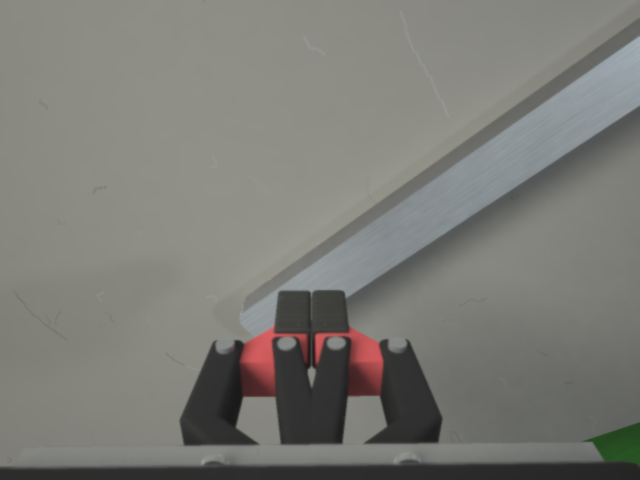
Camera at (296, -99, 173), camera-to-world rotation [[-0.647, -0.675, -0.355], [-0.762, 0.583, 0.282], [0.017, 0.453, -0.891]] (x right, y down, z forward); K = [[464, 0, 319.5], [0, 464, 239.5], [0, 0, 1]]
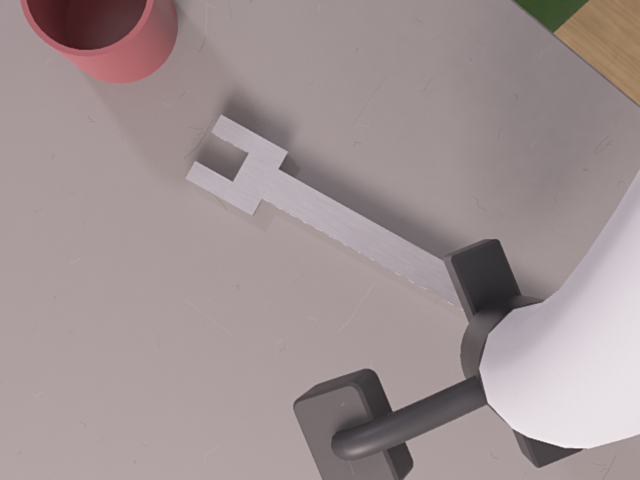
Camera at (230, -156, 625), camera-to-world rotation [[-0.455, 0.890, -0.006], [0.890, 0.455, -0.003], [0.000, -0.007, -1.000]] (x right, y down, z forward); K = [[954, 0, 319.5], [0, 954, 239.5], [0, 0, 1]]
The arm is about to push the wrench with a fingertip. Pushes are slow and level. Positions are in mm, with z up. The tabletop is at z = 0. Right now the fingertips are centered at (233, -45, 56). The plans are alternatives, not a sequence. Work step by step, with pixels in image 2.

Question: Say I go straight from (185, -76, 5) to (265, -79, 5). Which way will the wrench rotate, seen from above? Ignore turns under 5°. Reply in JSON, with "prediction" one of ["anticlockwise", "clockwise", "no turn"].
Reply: Center of mass: (360, 234)
Path: (461, 241) to (401, 348)
Looking along the push, its line passes 59 mm left of the center of mass.
Pushing on the left turns it clockwise.
Answer: {"prediction": "clockwise"}

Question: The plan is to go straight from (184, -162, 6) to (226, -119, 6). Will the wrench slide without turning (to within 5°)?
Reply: Center of mass: (360, 234)
Path: (344, 178) to (373, 266)
Looking along the push, its line passes 1 mm left of the center of mass.
That leaves almost no lever to turn it.
Answer: Yes.
